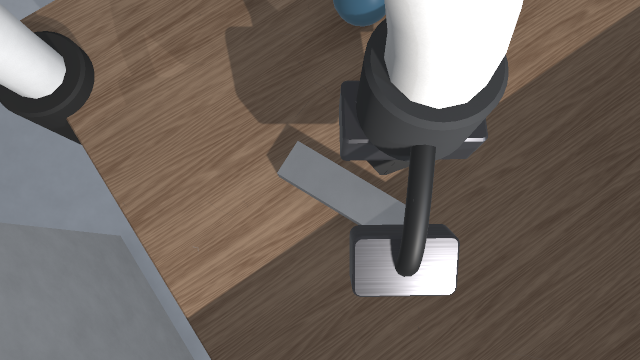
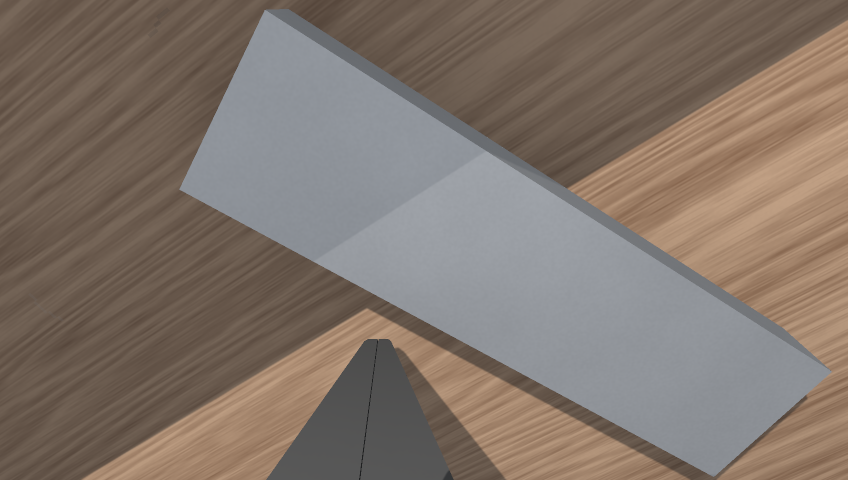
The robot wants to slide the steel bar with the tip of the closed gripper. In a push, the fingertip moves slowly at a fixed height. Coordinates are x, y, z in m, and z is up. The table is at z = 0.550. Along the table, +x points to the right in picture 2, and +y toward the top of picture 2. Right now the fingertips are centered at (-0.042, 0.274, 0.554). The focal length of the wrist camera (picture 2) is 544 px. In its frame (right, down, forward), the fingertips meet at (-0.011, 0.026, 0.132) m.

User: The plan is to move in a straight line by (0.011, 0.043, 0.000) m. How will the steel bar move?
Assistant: It slides, and turns clockwise by about 25° (seen from above).
